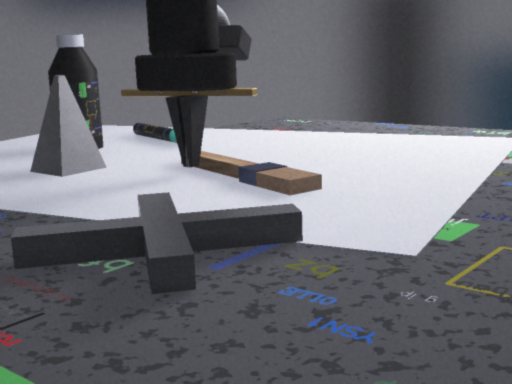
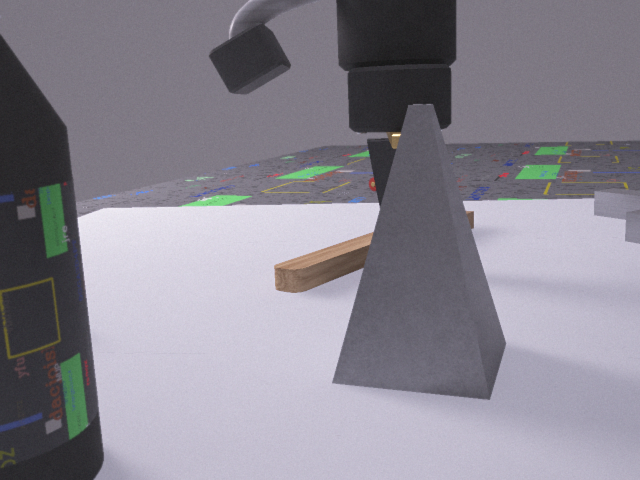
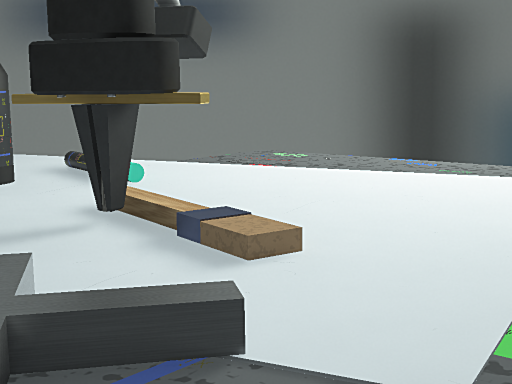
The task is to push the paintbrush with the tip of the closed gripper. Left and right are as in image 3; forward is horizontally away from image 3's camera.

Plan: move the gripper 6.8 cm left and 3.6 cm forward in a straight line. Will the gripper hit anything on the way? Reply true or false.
true
